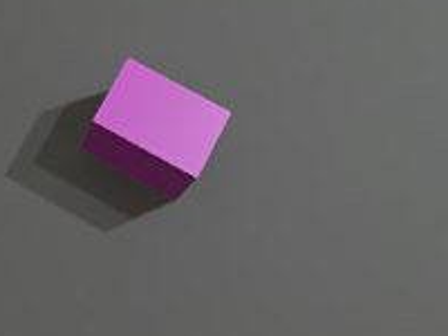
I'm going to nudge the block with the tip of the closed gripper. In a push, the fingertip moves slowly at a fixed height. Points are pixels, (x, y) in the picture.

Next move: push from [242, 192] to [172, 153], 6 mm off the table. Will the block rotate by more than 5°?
No.
